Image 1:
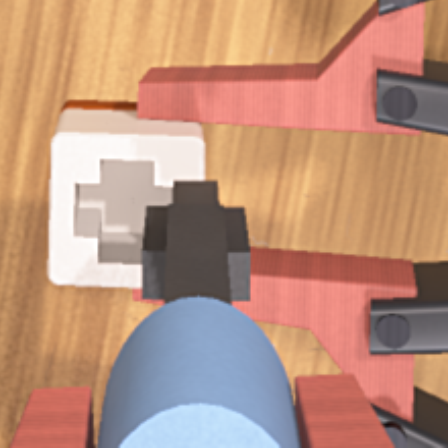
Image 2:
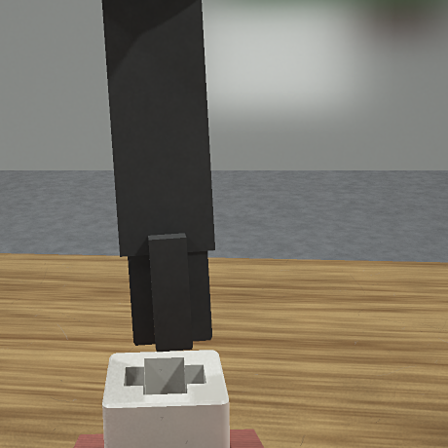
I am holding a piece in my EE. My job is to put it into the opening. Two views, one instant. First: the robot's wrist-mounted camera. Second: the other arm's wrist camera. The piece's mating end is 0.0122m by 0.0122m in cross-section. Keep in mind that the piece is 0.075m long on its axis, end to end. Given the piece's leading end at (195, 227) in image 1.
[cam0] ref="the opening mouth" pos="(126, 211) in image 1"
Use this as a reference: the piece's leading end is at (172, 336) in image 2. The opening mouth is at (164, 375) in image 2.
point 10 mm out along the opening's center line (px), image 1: (124, 234)
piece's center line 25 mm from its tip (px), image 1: (196, 302)
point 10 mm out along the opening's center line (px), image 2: (162, 319)
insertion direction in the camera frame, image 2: [0.03, 0.99, 0.13]
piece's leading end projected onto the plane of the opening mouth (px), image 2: (174, 399)
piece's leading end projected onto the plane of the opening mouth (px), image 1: (193, 203)
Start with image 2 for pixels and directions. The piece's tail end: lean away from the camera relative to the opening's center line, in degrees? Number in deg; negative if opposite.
1
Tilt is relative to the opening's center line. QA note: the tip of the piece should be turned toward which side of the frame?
Left
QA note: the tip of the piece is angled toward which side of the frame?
Right
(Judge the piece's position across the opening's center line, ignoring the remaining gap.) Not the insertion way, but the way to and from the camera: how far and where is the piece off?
8.8 mm too close to the camera
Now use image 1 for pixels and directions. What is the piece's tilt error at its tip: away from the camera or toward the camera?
The tip is off by 2° toward the camera.
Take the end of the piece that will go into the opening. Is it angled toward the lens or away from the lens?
Toward the lens
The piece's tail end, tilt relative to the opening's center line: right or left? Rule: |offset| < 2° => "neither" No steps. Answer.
neither
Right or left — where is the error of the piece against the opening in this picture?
Right
